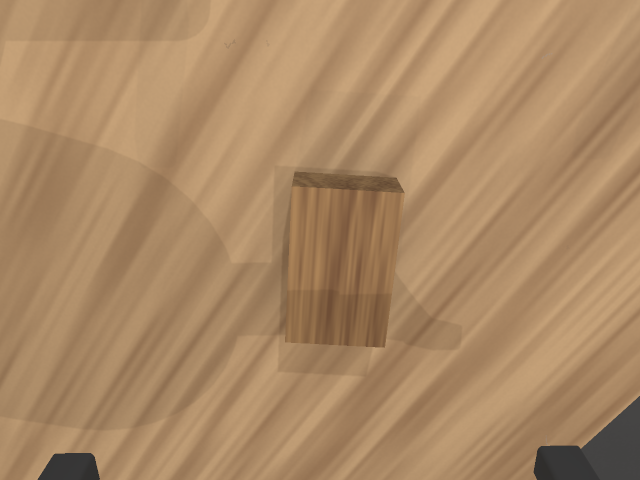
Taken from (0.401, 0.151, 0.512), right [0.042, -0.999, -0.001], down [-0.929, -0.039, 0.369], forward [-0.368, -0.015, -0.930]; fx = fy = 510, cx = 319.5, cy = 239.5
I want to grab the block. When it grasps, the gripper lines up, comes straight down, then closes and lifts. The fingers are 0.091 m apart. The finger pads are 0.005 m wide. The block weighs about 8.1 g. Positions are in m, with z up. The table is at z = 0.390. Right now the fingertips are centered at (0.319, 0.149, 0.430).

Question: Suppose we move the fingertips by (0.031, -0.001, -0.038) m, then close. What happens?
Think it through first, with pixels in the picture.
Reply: Open fingertips: (145, 260) and (502, 253)
Their height above the table: 0.003 m
Way in: clear.
The fingers overlap it by 0.011 m from their tips.
Width at the pads: 0.024 m
Once gripped, the pads press on it head-on.
Weight: about 8.1 g
Center of mass: (340, 260), 0.001 m horizontally from the middle of where it's gripped
The pads can hold that.
Answer: It's held firmly, and lifts cleanly.

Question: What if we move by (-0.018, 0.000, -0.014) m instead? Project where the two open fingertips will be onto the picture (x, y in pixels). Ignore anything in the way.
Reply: (130, 477) and (497, 472)
